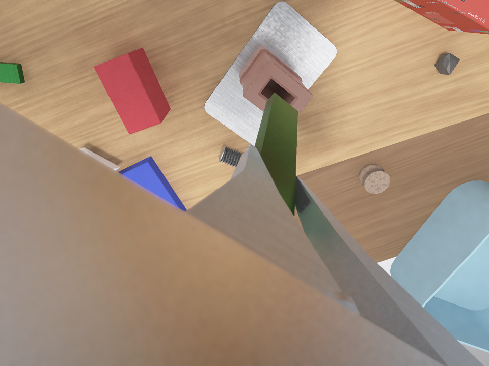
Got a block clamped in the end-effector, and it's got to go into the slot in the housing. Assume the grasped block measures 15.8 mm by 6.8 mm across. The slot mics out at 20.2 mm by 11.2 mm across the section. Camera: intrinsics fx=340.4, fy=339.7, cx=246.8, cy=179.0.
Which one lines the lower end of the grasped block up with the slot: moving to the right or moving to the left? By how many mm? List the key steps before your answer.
Tip at (282, 106), slot at (278, 95)
Gap along the axis ≈ 45.7 mm
Pushed straight in, it lands at (273, 88)
Its miss has a component of 4.9 px to the left
Scale that way ≈ 1.55 px/mm
Offset = 4.9 / 1.55 = 3.2 mm
=> 3.2 mm right
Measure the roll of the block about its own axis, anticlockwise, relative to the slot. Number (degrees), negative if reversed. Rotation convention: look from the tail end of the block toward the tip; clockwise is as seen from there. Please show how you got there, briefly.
Across its tip, its midline runs from (270, 97) to (293, 115)
Matched to the slot, that would run from (270, 97) to (293, 115)
So it's rolled about 0°
=> 0
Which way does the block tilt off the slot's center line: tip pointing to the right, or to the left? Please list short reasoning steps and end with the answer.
Tip at (282, 106)
50 mm back along its center line: (275, 150)
If it were straight, that would be at (297, 139)
The difference has a component of 20.9 px to the left
At about 2.54 px/mm, that's 20.9 / 2.54 = 8.2 mm
Its tail end leans asin(8.2 / 50) = 9° that way, so its tip points to the right
=> right
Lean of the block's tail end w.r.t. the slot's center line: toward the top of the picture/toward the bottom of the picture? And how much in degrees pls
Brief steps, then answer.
Tip at (282, 106)
50 mm back along its center line: (275, 150)
If it were straight, that would be at (297, 139)
The difference has a component of 11.6 px toward the bottom of the picture
At about 2.4 px/mm, that's 11.6 / 2.4 = 4.8 mm
Its tail end leans asin(4.8 / 50) = 6° that way, so its tip points toward the top of the picture
=> 6 degrees down
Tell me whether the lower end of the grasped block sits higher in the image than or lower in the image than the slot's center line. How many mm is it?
4.7 mm higher
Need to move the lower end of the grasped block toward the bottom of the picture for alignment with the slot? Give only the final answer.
yes
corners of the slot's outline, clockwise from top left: (271, 79), (295, 98), (284, 111), (260, 93)
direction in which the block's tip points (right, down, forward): [0.14, -0.53, 0.84]
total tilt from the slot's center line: 11 degrees
